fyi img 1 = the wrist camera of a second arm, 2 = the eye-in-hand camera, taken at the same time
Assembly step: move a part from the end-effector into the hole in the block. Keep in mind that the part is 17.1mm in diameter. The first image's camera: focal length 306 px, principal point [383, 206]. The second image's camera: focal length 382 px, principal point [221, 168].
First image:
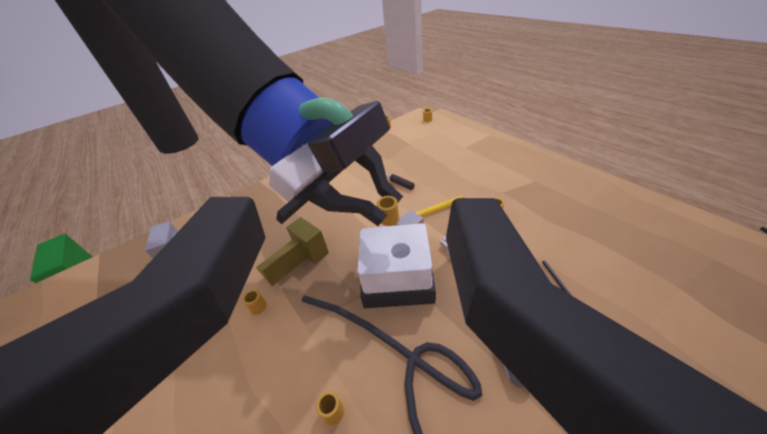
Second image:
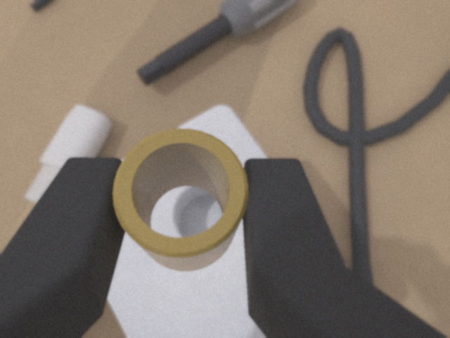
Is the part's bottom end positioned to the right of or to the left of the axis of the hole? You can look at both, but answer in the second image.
left
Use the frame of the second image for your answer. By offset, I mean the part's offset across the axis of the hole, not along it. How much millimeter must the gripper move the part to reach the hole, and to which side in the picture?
2.4 mm to the right
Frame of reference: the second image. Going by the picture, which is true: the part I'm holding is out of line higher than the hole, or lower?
lower
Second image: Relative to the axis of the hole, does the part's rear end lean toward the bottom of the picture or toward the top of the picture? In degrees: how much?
0 degrees
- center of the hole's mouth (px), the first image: [400, 250]
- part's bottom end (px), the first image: [389, 218]
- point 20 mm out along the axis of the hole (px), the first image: [398, 235]
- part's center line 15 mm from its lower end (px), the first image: [387, 206]
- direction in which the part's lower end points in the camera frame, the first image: [0.13, 0.71, 0.69]
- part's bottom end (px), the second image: [187, 220]
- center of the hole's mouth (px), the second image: [207, 213]
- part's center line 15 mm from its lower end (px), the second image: [182, 196]
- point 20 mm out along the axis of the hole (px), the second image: [204, 192]
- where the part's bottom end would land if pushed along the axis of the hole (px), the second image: [197, 248]
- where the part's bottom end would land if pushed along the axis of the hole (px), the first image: [393, 245]
